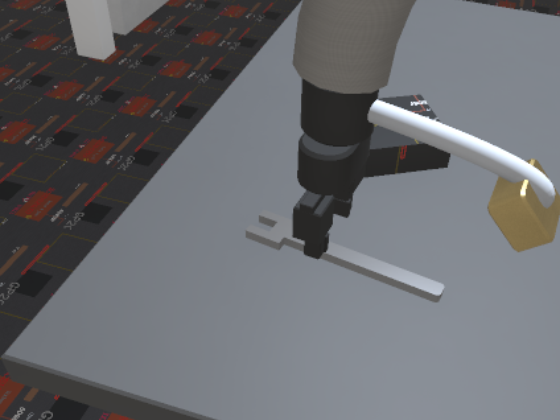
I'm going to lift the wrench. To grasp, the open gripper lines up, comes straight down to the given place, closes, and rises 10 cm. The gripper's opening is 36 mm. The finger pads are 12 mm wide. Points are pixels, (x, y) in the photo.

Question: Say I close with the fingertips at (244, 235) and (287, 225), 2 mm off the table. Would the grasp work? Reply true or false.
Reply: false
